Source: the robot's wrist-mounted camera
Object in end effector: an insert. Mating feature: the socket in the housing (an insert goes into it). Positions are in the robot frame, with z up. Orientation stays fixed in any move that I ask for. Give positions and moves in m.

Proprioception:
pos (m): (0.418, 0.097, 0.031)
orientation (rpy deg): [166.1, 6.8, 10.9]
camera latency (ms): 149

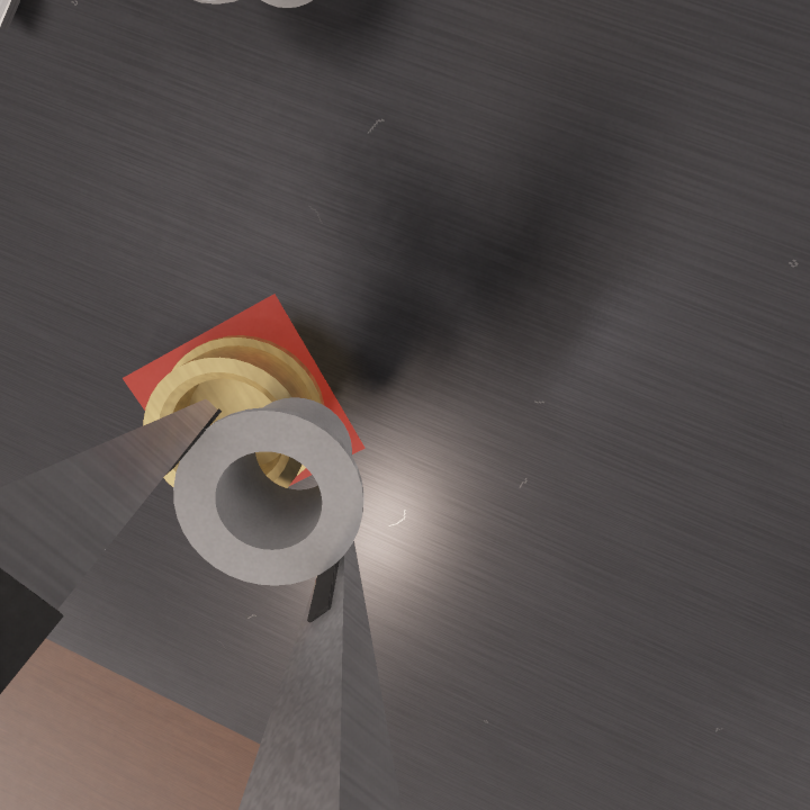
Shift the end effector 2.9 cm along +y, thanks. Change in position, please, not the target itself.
(0.000, 0.029, 0.000)
